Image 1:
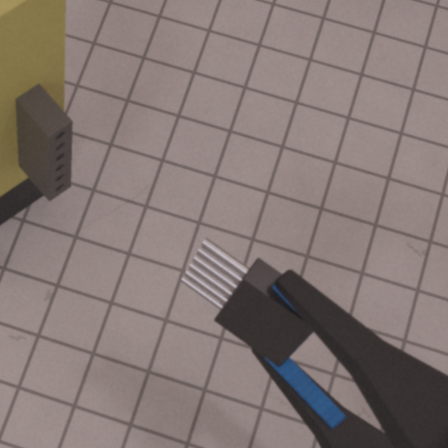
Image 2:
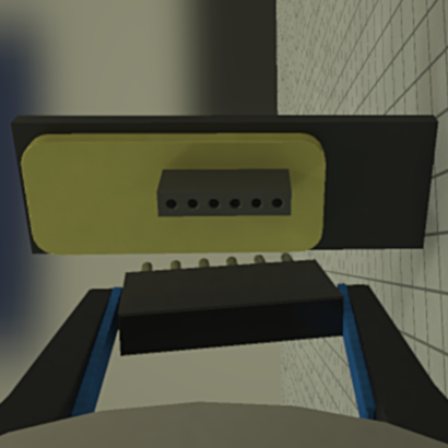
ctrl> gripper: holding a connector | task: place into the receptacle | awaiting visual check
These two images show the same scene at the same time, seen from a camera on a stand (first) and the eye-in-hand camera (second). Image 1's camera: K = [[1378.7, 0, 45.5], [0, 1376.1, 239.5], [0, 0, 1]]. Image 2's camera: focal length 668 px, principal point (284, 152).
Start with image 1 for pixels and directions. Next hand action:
Tilt the connector's back end 13° left and 12° closer to the camera, pivoting on its leading end. Move the connector 7.9 mm left and 2.8 mm closer to the camera. Then guide it straight in.
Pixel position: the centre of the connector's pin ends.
(192, 260)
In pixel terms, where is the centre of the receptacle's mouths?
(60, 163)
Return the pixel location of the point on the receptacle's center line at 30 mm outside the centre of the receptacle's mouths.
(142, 256)
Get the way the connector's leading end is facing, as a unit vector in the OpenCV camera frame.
[-0.80, -0.58, 0.14]
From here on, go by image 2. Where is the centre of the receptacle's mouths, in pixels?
(224, 204)
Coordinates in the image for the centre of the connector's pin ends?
(217, 262)
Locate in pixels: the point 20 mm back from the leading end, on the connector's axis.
(227, 300)
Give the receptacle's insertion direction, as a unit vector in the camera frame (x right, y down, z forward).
[-0.05, -0.41, 0.91]
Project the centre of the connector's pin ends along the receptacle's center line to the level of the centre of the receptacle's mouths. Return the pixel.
(224, 172)
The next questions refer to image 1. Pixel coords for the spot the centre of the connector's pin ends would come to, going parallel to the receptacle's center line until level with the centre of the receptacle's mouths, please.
(89, 143)
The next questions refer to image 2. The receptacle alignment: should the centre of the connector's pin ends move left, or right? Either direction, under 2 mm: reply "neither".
neither
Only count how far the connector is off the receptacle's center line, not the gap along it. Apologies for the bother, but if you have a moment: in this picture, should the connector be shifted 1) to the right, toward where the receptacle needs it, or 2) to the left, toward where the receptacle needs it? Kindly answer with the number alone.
1
